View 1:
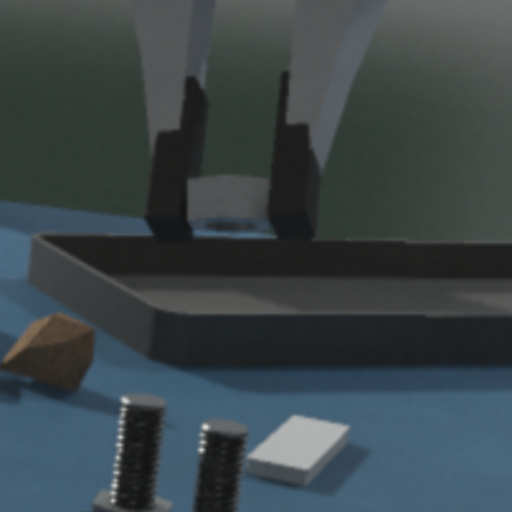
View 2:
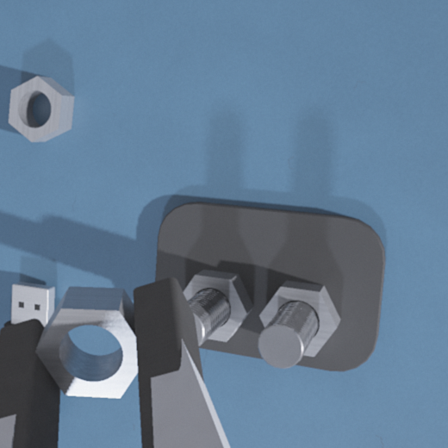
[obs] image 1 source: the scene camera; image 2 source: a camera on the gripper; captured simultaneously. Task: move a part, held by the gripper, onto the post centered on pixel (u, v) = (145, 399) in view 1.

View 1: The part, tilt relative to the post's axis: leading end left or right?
Right

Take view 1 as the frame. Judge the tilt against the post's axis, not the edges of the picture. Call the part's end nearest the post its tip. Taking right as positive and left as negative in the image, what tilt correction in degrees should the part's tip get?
-6°

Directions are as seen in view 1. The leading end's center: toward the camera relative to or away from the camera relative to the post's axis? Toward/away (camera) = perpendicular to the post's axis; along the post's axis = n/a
Toward

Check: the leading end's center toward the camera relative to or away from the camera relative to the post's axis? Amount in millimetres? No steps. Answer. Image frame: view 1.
Toward, 23 mm

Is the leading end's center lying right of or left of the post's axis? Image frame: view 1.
Right

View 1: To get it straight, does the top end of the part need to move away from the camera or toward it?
Toward
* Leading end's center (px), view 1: (230, 226)
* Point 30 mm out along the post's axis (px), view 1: (161, 262)
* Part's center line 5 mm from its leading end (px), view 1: (230, 201)
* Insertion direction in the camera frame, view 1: [-0.10, 0.97, 0.23]
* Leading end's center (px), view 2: (97, 328)
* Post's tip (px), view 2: (280, 347)
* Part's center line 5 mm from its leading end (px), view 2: (93, 343)
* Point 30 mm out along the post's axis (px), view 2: (249, 391)
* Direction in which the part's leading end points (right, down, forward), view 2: [0.12, -0.33, 0.94]
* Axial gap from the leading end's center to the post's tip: 44 mm
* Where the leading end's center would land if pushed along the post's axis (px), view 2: (175, 281)
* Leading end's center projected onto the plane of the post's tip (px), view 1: (203, 437)

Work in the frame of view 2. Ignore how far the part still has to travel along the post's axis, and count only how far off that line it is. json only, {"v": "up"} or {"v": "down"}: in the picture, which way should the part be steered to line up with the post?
{"v": "down"}

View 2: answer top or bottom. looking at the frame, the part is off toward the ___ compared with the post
top
